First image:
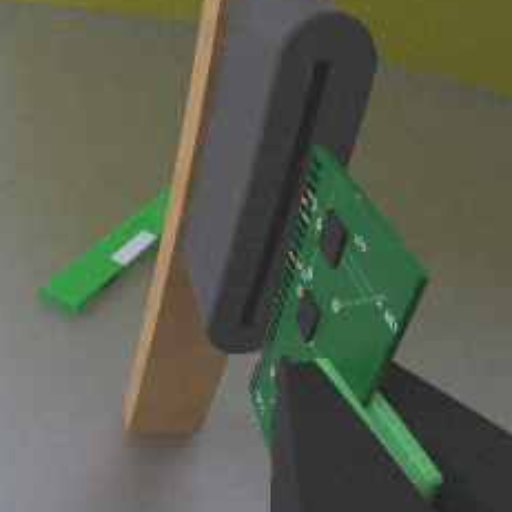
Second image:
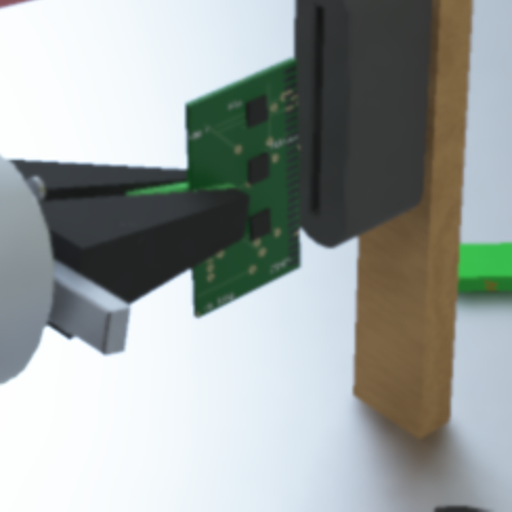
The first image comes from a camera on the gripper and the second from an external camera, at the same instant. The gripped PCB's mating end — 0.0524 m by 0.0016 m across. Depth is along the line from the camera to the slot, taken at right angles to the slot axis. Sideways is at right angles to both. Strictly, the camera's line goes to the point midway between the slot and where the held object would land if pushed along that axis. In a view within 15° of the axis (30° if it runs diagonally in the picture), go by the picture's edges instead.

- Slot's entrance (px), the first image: (283, 213)
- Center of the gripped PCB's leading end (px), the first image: (283, 284)
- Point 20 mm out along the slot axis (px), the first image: (326, 288)
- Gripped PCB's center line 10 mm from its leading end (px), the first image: (302, 323)
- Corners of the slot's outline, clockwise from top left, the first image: (317, 63), (331, 65), (250, 328), (238, 328)
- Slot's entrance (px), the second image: (315, 113)
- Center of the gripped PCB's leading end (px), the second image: (297, 163)
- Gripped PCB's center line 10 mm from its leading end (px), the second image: (264, 179)
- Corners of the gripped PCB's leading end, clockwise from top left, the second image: (292, 59), (297, 61), (301, 264), (296, 262)
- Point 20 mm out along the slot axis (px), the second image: (250, 143)
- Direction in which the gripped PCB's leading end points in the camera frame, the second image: [0.79, -0.27, 0.55]
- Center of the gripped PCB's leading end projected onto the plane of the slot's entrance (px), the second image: (317, 154)
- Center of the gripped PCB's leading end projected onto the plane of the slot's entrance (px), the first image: (272, 261)

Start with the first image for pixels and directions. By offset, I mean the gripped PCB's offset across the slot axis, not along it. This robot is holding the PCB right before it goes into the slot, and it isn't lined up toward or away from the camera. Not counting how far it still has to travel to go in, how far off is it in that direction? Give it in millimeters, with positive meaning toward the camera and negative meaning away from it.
-8 mm

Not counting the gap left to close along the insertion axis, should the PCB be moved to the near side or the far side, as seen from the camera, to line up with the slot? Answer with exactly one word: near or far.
near

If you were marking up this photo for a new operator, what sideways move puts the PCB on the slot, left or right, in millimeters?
Right, 6 mm

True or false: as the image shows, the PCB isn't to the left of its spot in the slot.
False

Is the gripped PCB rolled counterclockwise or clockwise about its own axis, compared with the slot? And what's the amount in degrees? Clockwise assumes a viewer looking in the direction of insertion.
4 degrees counterclockwise

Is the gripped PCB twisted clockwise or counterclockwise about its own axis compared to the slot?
Counterclockwise

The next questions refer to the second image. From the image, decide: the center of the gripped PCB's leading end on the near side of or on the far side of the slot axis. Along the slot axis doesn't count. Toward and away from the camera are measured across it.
Far side

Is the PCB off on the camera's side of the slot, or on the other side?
the other side

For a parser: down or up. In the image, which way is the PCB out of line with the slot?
down
